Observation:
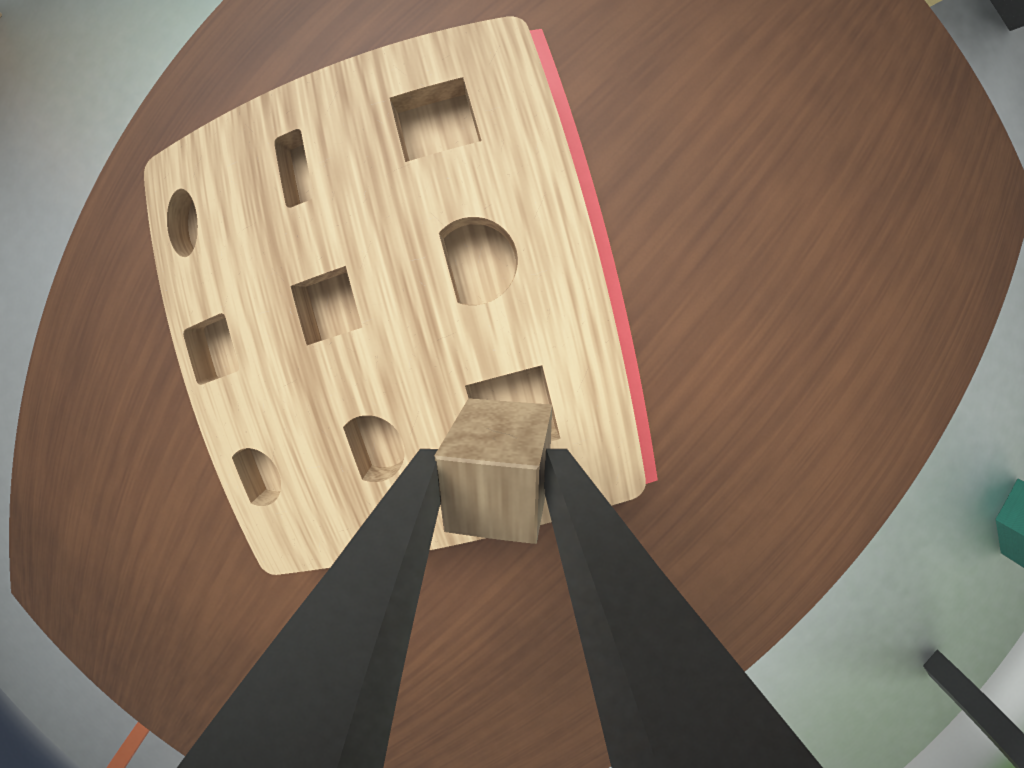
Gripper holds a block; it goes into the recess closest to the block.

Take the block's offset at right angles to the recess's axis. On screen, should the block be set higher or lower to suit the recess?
lower
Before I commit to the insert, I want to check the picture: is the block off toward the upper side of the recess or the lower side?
It's off toward the upper side in the picture.
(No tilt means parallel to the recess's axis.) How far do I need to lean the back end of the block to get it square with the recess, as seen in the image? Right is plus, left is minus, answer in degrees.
12°
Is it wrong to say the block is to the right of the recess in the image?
Yes
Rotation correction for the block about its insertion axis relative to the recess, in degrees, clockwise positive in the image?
-15
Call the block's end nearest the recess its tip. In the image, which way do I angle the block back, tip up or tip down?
Tip down
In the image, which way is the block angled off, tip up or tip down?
Tip up
